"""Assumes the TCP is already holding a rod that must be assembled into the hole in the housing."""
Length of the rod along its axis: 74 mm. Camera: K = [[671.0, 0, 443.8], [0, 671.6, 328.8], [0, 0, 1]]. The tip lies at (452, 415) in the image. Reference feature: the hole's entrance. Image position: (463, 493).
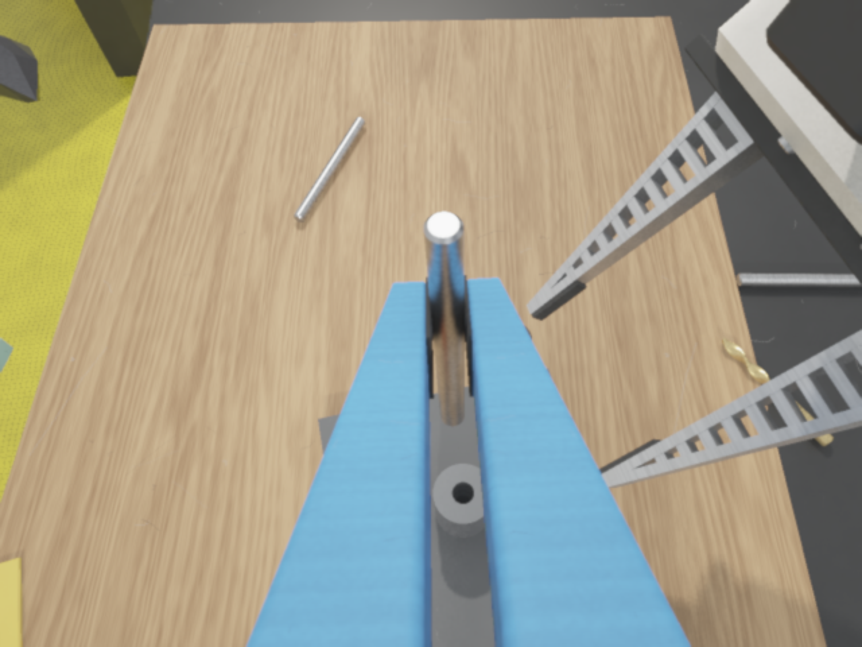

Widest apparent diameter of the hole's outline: 22 px
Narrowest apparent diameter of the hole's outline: 22 px
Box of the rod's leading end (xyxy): [443, 407, 461, 424]
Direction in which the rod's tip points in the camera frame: [0.03, 0.49, 0.87]
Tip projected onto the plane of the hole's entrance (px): (454, 507)
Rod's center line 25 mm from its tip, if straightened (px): (451, 371)
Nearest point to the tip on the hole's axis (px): (465, 396)
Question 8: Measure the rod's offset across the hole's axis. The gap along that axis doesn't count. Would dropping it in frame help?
No
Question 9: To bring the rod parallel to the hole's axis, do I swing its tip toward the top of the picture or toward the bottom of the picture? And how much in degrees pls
1° up
